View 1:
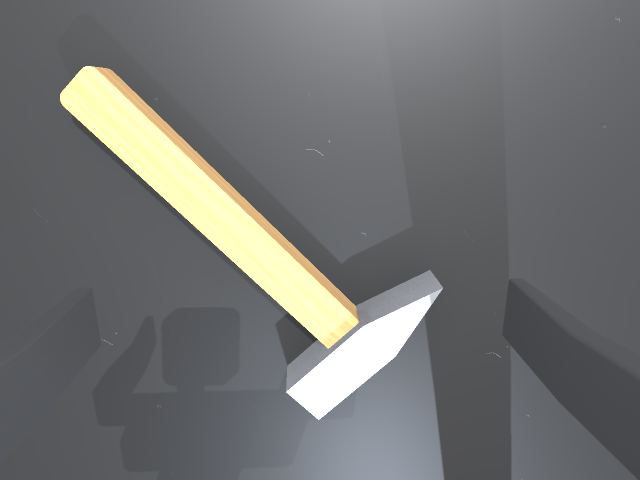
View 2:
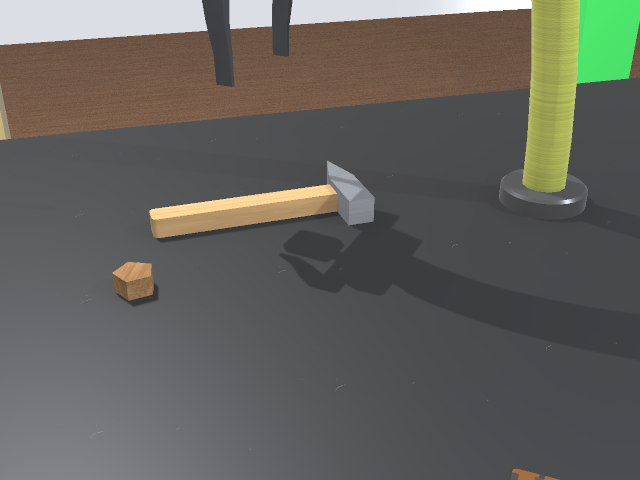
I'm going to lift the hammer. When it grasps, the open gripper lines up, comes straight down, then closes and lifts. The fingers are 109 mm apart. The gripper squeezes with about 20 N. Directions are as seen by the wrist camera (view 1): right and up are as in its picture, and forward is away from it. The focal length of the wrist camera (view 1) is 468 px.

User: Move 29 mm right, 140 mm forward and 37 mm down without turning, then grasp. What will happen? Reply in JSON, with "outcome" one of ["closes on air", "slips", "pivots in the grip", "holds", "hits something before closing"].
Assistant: {"outcome": "holds"}

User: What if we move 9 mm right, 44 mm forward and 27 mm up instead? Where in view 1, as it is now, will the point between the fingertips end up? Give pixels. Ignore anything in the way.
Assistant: (332, 219)

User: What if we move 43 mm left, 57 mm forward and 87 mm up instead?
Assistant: (199, 66)
